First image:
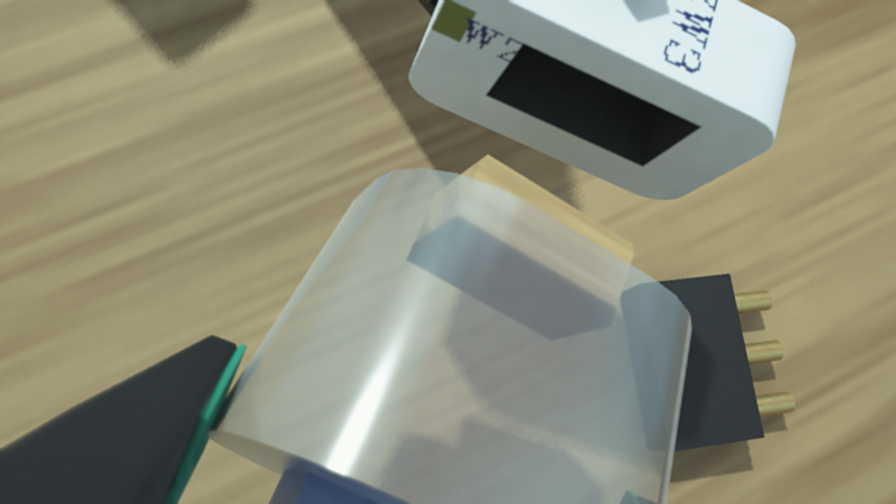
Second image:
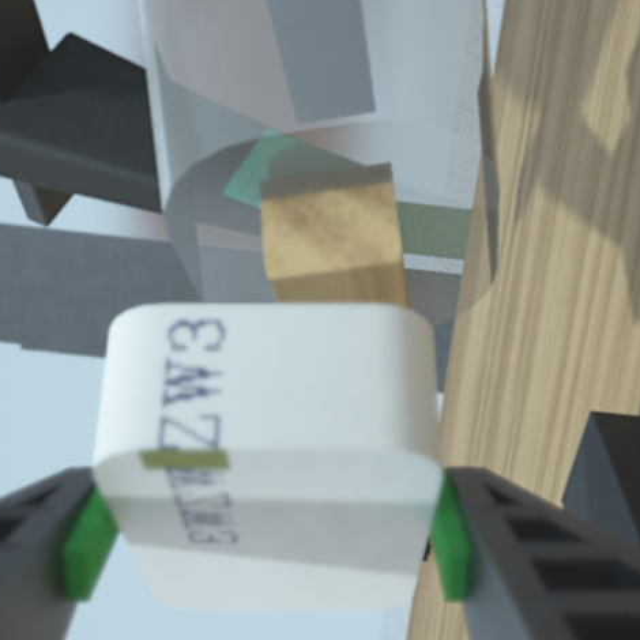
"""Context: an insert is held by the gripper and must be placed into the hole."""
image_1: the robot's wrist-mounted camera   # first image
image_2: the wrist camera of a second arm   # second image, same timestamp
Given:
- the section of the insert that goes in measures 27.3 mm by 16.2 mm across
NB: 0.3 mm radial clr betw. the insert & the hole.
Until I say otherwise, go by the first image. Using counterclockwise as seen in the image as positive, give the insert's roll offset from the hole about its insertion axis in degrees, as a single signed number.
-8.2
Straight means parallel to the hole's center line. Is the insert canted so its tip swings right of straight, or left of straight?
Right
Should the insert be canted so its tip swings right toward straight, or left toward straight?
Left
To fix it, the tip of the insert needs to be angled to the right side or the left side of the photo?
It needs to be angled to the left side.
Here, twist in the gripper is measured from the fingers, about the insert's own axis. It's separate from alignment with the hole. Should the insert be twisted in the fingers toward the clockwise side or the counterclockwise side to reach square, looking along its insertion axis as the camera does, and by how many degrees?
the counterclockwise side, 8.3 degrees
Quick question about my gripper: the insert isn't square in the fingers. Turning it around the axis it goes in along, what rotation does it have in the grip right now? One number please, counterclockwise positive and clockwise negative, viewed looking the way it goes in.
-8.3°
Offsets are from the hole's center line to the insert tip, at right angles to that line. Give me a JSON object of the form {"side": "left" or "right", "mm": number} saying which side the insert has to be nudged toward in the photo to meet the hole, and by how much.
{"side": "right", "mm": 2.9}
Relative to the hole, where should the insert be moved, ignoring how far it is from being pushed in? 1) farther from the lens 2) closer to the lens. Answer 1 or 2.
2
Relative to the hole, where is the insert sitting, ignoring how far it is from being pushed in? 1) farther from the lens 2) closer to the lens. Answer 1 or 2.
1
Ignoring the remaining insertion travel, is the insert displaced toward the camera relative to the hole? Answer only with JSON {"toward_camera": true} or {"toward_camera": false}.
{"toward_camera": false}
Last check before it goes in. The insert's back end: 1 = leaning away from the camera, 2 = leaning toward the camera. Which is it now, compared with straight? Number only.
2
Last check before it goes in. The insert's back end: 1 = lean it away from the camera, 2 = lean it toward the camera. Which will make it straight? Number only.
1
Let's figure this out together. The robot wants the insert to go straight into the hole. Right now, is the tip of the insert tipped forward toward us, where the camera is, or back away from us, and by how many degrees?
Back away from us, 5.1 degrees.
